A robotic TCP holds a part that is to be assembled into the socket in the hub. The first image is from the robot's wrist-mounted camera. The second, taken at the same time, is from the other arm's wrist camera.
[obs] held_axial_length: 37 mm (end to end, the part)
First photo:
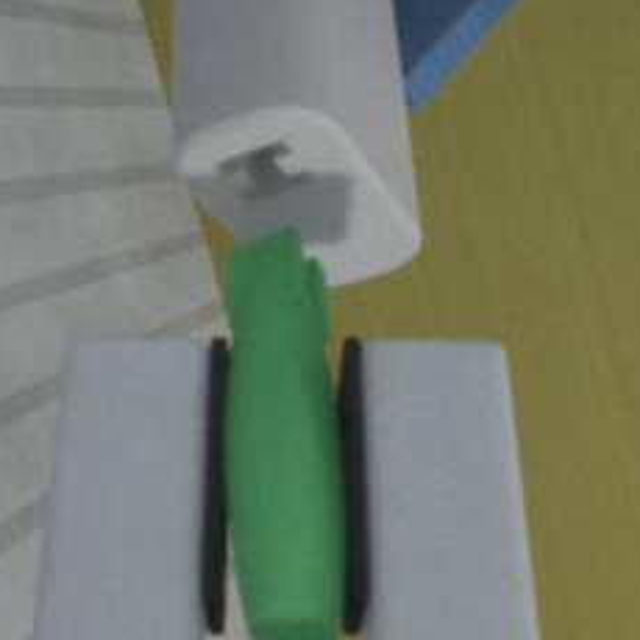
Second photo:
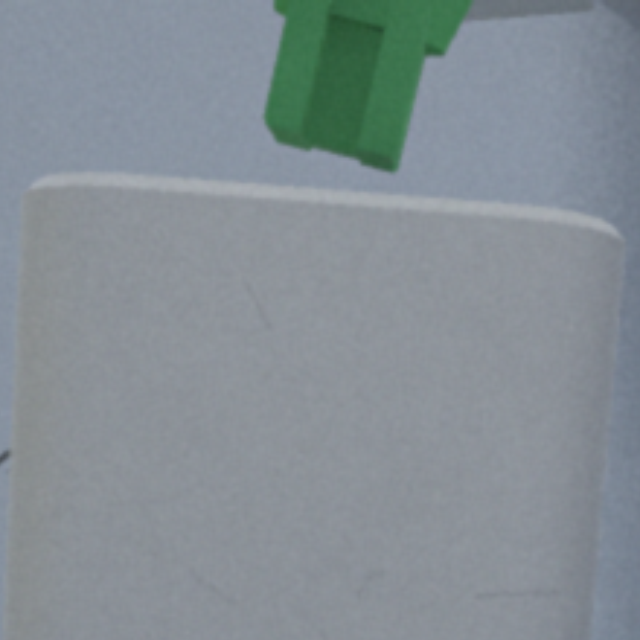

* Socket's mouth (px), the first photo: [265, 173]
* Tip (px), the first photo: [276, 258]
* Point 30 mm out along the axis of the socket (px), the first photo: [277, 490]
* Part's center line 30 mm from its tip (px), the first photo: [288, 545]
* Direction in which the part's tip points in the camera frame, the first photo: [-0.03, -0.73, 0.68]
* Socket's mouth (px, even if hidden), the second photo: [474, 230]
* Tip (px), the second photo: [332, 150]
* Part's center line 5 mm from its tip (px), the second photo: [354, 53]
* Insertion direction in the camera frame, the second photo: [-0.07, 0.99, 0.12]
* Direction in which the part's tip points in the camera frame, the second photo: [-0.25, 0.95, 0.20]
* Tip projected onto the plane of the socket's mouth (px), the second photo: [327, 228]
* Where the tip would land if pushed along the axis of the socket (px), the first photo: [275, 223]
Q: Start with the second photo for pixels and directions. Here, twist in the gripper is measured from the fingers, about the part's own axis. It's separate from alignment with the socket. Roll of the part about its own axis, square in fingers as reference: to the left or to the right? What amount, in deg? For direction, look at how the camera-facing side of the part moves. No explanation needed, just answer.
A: Right, 27°
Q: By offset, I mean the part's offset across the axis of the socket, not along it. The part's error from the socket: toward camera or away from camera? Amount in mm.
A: Away from camera, 3.0 mm.
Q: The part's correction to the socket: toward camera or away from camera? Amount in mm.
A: Toward camera, 3.0 mm.
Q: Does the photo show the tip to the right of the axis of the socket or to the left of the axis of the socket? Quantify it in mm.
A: Left, 7.8 mm
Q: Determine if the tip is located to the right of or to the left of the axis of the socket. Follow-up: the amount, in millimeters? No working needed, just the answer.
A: Left, 7.8 mm
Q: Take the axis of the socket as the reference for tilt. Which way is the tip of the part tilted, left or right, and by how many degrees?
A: Left, 10 degrees
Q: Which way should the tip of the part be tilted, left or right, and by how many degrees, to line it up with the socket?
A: Right, 10 degrees
